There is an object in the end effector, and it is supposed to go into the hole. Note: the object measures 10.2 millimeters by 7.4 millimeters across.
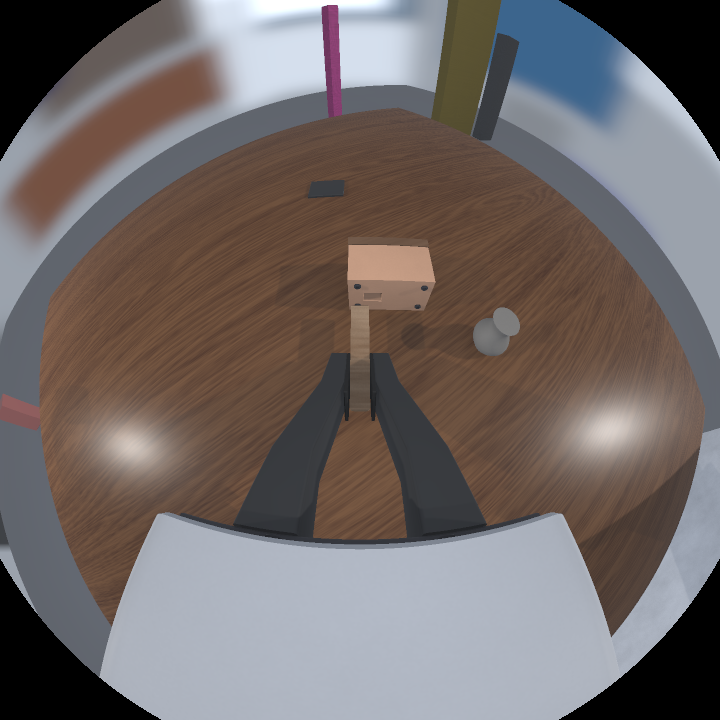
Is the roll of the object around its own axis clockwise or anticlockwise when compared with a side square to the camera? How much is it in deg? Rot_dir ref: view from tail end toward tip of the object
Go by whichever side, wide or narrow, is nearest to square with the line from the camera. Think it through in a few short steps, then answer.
Across its tip, its midline runs from (352, 308) to (367, 308)
Square to the camera, that would run from (352, 308) to (367, 308)
So it's rolled about 0°
Answer: 0 deg

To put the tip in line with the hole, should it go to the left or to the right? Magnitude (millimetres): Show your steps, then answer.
Tip at (360, 308), hole at (372, 297)
Gap along the axis ≈ 9.5 mm
Pushed straight in, it lands at (360, 295)
Its miss has a component of 12.5 px to the left
Scale that way ≈ 1.64 px/mm
Offset = 12.5 / 1.64 = 7.6 mm
Answer: Right, 7.6 mm

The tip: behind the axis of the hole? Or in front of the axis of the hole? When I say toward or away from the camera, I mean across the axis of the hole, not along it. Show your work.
Tip at (360, 308), hole at (372, 297)
Gap along the axis ≈ 9.5 mm
Pushed straight in, it lands at (360, 295)
Its miss has a component of 2.1 px toward the viewer
Scale that way ≈ 0.92 px/mm
Offset = 2.1 / 0.92 = 2.3 mm
Answer: In front
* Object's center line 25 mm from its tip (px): (360, 347)
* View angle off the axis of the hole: 56 deg
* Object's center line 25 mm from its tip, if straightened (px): (360, 347)
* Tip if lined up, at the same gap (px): (372, 310)
